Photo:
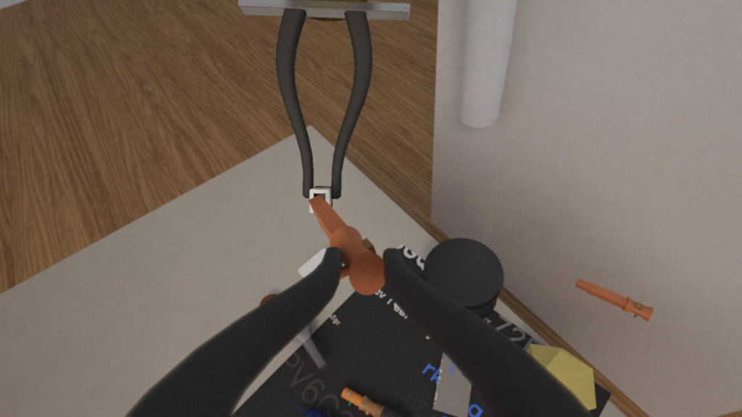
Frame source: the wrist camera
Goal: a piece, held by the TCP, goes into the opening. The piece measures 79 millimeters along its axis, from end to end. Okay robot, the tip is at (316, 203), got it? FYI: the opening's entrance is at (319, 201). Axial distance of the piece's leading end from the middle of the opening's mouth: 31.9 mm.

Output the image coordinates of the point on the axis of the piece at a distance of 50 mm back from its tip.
(344, 241)
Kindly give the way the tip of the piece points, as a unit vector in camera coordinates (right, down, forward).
[-0.37, -0.33, 0.87]
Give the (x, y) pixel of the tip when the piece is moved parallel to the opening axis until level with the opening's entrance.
(322, 197)
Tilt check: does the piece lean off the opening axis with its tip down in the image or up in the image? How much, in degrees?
Up, 12°
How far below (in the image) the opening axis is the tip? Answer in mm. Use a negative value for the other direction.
-2.4
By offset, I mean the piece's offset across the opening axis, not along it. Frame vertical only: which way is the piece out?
Toward the top
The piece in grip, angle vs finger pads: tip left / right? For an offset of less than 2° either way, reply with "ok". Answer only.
Left
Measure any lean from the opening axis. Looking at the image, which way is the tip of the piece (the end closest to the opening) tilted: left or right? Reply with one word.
left
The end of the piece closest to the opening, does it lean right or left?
It leans left.
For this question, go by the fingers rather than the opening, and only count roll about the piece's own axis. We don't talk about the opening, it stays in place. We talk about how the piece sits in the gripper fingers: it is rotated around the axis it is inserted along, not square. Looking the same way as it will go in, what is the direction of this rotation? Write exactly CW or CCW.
CCW
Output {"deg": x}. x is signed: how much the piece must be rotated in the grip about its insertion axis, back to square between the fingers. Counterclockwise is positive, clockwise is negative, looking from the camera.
{"deg": -20}
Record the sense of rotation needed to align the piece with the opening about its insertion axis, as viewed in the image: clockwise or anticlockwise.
clockwise
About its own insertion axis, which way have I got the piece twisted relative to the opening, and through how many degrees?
Counterclockwise, through 22 degrees.
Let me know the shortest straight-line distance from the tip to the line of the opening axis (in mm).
3.0 mm
